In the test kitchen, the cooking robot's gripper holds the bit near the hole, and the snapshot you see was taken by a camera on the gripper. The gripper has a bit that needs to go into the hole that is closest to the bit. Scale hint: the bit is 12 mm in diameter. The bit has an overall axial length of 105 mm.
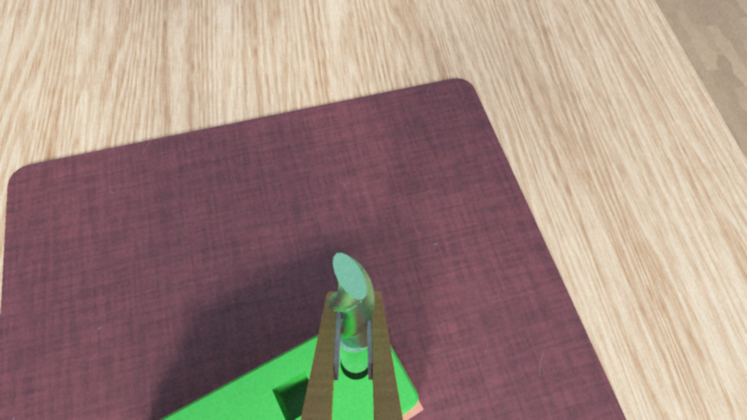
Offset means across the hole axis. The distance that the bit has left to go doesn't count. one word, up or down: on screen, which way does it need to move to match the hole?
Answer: down
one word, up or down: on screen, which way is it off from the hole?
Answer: up
